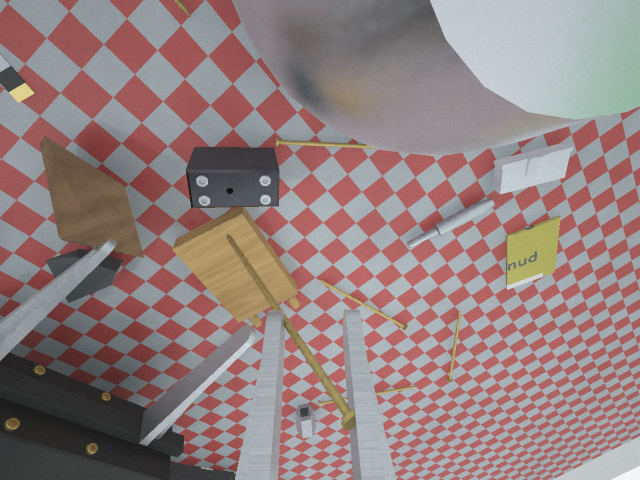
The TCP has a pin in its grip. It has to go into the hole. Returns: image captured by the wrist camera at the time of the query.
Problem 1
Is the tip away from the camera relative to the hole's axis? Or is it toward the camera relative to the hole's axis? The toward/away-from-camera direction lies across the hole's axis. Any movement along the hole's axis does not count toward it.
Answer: away
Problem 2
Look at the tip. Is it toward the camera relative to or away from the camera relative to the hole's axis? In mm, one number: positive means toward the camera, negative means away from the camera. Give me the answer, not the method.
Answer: -7.7
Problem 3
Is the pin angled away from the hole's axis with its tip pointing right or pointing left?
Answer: left
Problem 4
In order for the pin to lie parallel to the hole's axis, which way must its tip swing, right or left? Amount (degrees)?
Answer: right, 19.2 degrees
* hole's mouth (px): (229, 191)
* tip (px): (226, 234)
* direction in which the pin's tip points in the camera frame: [-0.50, -0.47, 0.73]
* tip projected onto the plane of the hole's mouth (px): (228, 209)
